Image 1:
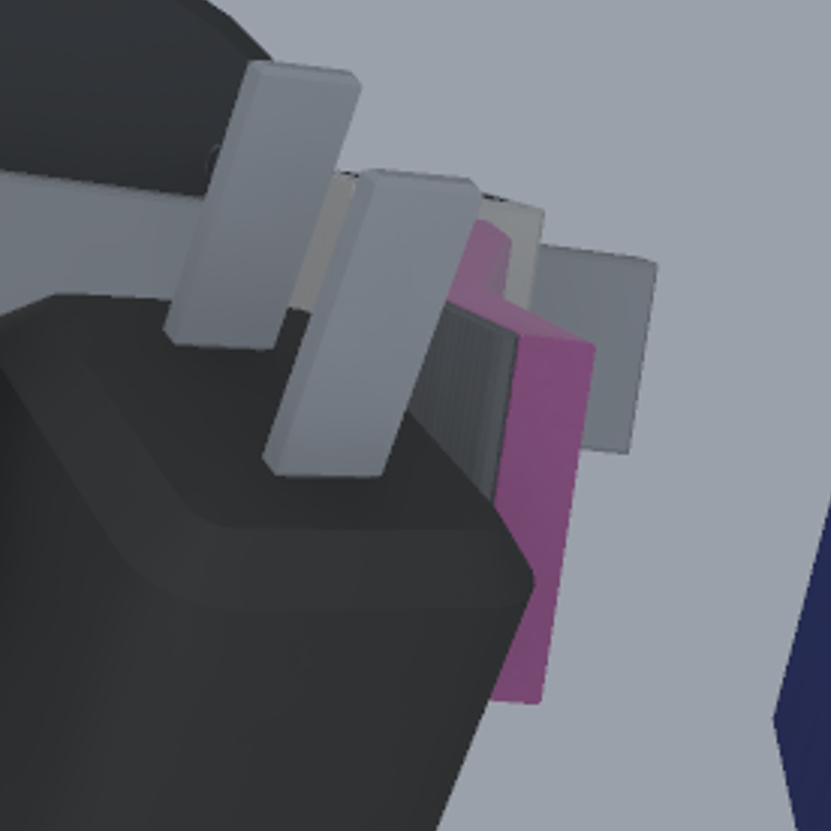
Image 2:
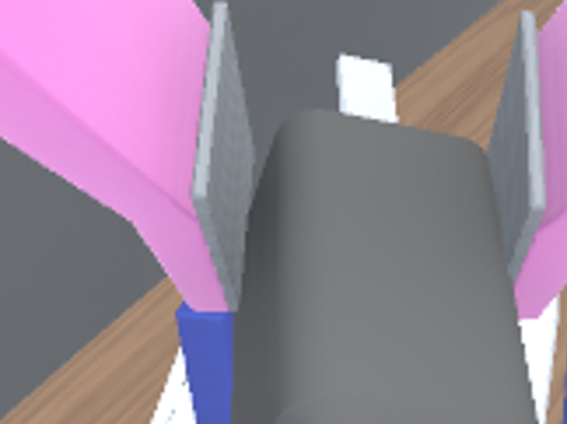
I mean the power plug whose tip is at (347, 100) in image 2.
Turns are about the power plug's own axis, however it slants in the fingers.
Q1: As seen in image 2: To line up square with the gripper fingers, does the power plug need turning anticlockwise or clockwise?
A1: anticlockwise
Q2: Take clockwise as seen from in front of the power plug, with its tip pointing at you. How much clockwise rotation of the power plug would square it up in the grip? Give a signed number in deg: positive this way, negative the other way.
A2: 17
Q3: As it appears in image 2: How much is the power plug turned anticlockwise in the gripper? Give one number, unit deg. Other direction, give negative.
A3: -17
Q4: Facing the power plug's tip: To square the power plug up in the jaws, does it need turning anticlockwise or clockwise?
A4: clockwise
